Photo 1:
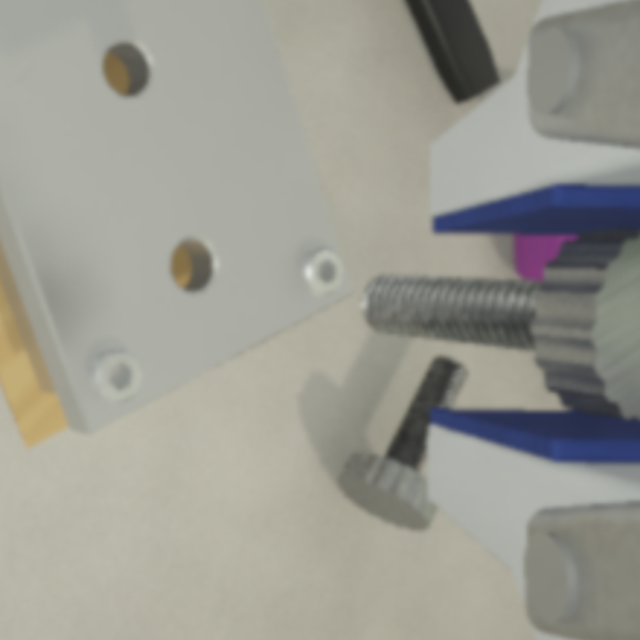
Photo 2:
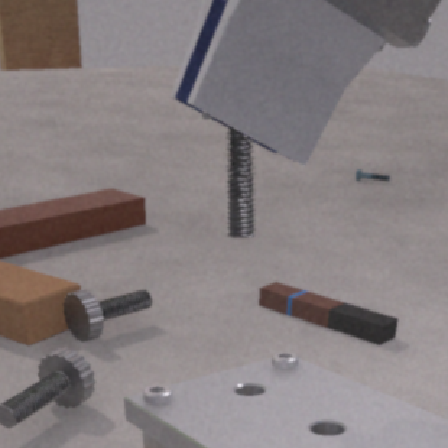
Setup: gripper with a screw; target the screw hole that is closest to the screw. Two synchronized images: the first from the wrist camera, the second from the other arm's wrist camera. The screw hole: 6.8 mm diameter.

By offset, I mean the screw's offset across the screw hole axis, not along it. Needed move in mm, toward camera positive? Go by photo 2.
4.8 mm
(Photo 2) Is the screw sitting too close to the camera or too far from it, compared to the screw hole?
Too far
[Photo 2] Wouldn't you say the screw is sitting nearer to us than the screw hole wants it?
No
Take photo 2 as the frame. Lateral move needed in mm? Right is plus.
1.3 mm
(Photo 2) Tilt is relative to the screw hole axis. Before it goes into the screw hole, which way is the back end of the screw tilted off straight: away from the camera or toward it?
The back end is tilted 3.8° away from the camera.
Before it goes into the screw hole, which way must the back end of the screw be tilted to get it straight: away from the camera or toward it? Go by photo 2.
The back end must be tilted 3.8° toward the camera.
